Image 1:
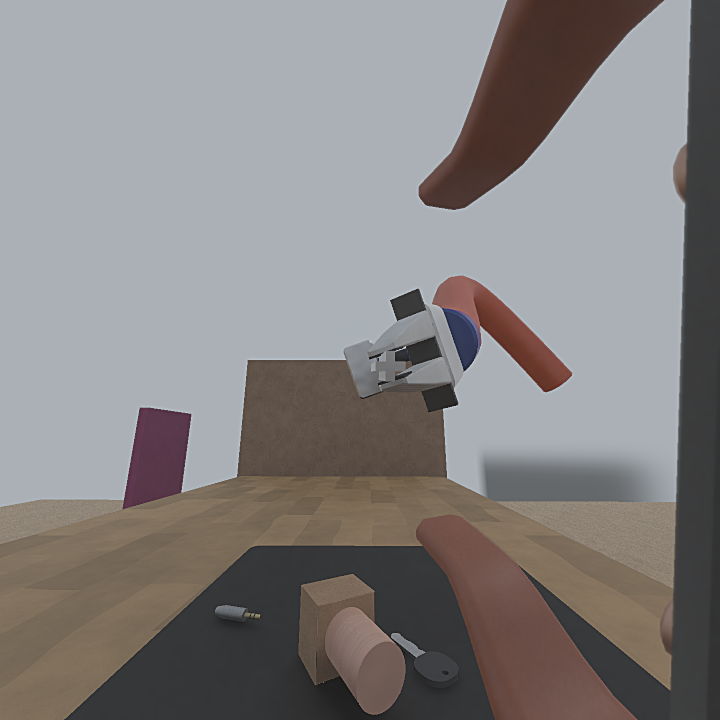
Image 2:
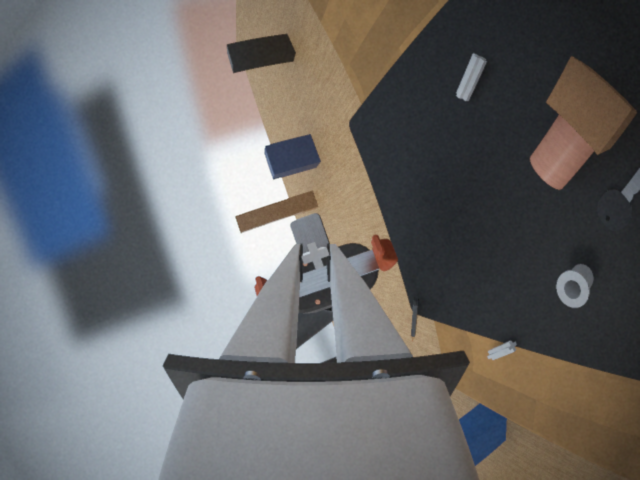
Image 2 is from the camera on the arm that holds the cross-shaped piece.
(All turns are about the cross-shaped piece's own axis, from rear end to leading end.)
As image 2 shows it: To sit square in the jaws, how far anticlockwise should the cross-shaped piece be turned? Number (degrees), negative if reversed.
-19
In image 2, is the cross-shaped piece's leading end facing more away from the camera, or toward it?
Away
